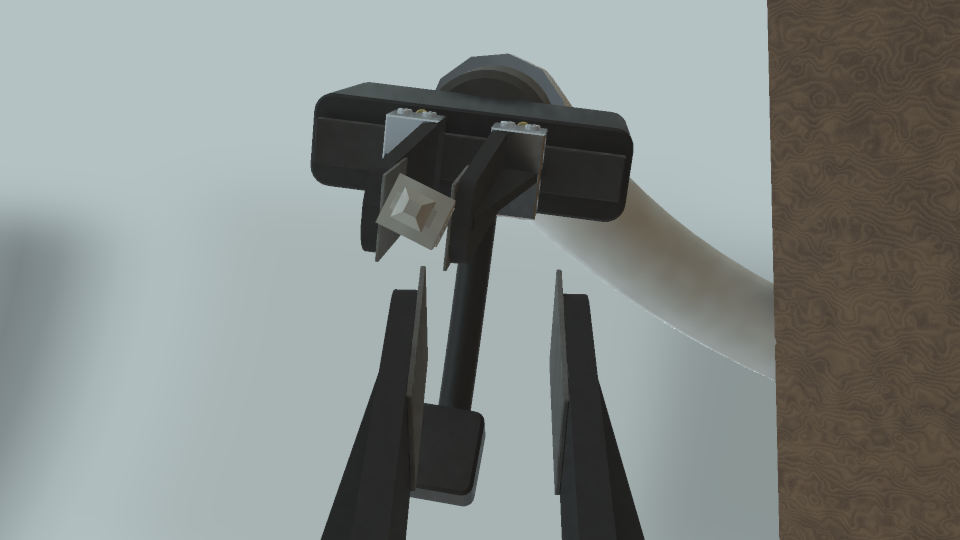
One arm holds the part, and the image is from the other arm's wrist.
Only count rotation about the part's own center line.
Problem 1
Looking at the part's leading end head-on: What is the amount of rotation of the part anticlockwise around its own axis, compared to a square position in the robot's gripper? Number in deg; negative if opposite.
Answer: -19.1

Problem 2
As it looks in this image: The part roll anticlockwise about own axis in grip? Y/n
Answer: no

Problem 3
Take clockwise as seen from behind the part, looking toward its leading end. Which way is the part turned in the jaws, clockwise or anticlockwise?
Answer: anticlockwise
